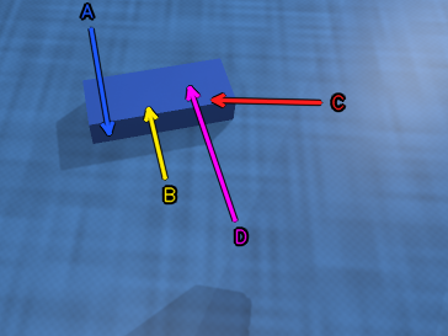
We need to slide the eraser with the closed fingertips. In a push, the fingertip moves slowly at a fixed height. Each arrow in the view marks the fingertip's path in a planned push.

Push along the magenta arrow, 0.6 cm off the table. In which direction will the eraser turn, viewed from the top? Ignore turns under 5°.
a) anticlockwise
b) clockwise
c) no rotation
a
